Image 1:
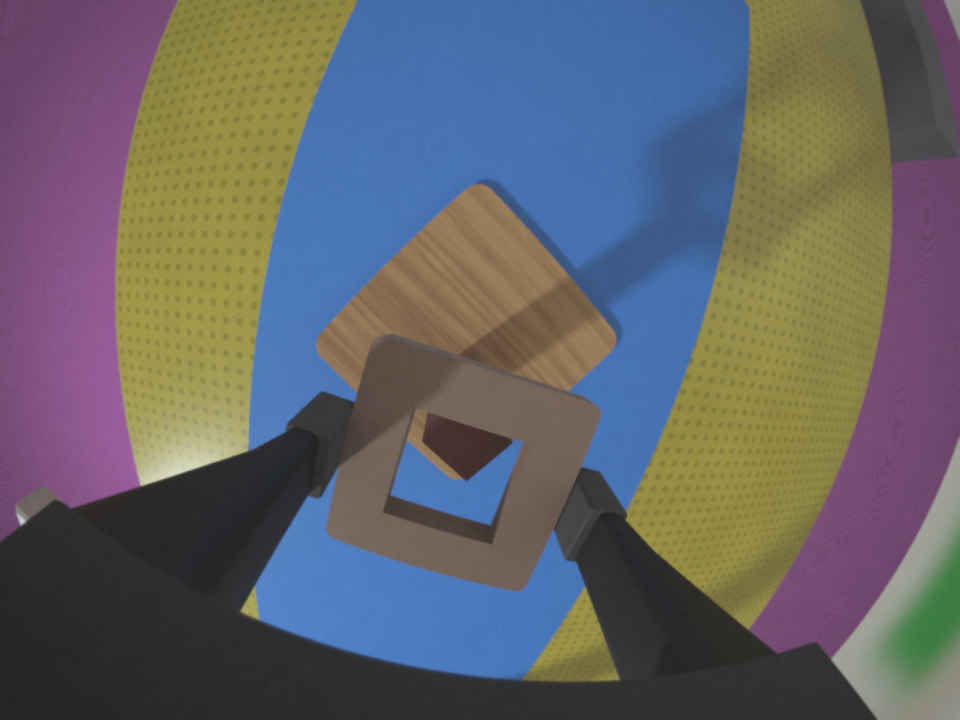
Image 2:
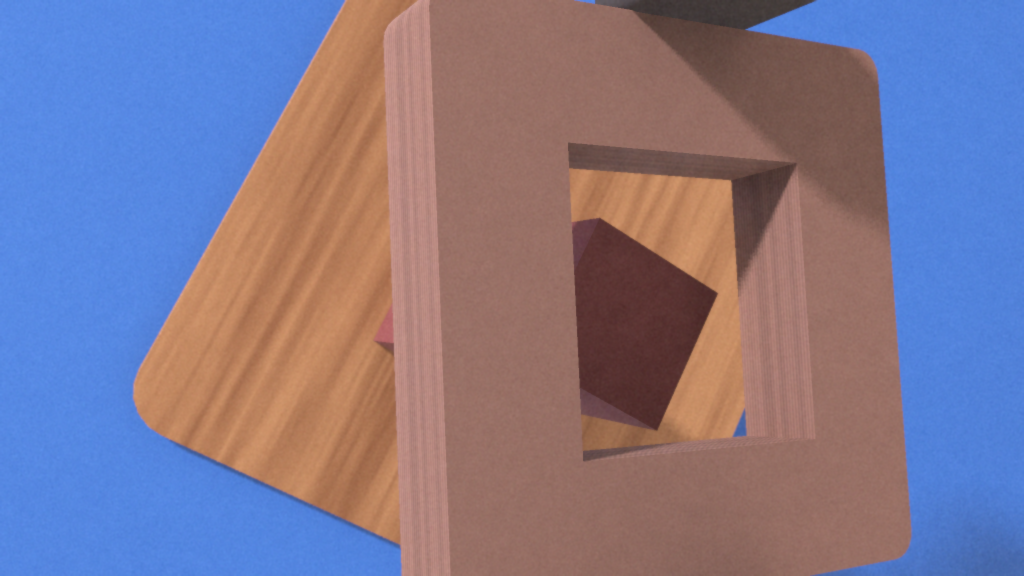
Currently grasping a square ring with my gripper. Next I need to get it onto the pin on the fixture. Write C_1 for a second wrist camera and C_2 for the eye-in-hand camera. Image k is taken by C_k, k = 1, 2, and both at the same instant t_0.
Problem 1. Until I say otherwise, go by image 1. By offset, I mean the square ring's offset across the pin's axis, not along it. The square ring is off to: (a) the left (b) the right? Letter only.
a

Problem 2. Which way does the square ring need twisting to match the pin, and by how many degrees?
Clockwise, 28°

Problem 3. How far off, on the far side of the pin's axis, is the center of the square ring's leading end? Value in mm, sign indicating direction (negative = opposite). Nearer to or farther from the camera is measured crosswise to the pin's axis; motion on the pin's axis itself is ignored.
+2.8

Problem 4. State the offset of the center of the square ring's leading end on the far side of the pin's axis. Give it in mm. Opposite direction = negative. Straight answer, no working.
+2.8

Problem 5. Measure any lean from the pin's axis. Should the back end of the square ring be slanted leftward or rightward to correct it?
It should be slanted rightward.

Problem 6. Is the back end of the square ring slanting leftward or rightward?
It slants leftward.

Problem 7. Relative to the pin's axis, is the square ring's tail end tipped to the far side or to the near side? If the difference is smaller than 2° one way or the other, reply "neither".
Near side

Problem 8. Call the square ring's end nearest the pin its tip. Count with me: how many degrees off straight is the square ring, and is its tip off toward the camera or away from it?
8 degrees, away from the camera.
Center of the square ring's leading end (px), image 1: (456, 465)
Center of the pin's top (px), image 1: (467, 442)
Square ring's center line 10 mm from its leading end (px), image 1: (454, 481)
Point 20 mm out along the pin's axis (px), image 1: (469, 480)
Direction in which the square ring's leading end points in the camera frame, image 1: [-0.02, -0.11, 0.99]
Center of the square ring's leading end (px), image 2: (635, 307)
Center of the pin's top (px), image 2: (628, 325)
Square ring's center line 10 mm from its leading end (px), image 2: (698, 299)
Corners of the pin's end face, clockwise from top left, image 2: (599, 217), (718, 293), (657, 430), (531, 360)
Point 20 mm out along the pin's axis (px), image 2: (734, 329)
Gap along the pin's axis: 7.9 mm
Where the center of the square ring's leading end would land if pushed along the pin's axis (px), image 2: (599, 307)
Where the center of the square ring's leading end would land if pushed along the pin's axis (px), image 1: (456, 452)
